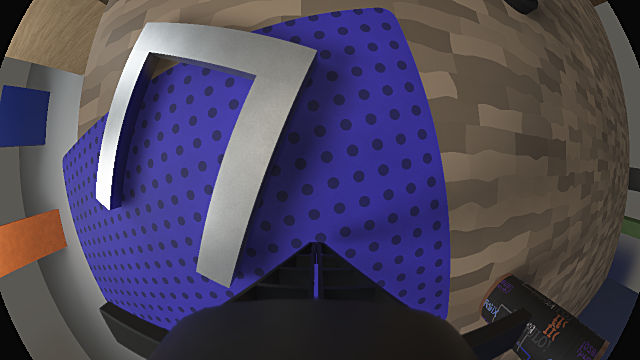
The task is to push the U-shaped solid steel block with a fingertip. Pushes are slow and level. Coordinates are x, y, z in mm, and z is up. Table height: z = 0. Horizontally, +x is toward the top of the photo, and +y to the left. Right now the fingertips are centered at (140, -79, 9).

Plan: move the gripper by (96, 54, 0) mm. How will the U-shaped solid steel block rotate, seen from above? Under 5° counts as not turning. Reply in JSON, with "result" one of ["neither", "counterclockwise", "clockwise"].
{"result": "counterclockwise"}

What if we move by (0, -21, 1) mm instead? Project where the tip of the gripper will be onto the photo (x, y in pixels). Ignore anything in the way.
(352, 247)

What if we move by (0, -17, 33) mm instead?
(355, 277)

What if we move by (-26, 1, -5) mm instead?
(315, 280)

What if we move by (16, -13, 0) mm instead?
(340, 221)
